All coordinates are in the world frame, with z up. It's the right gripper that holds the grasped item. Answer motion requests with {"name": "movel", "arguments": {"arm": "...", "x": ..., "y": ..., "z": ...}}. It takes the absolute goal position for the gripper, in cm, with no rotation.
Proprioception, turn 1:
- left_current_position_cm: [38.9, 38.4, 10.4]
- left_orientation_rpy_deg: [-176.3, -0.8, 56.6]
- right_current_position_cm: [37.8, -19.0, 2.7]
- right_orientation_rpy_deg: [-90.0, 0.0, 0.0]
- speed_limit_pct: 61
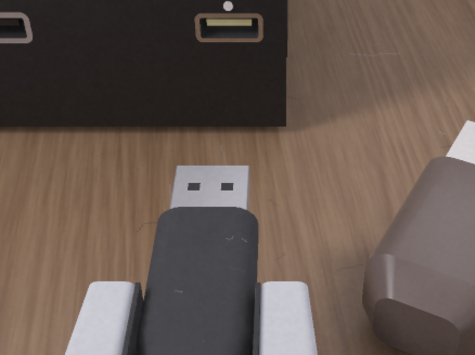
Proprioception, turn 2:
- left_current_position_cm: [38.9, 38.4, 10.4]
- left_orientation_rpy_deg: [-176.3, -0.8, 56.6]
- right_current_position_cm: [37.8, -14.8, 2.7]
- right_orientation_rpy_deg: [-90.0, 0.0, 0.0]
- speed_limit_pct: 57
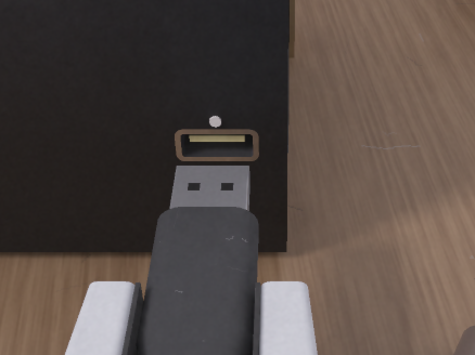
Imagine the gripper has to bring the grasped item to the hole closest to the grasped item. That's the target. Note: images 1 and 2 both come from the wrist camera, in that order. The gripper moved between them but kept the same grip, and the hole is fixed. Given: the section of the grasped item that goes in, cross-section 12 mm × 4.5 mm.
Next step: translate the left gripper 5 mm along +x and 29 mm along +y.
{"name": "movel", "arguments": {"arm": "left", "x": 39.4, "y": 41.3, "z": 10.4}}
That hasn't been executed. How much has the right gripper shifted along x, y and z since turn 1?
[0.0, 4.2, 0.0]
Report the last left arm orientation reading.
[-176.3, -0.8, 56.6]
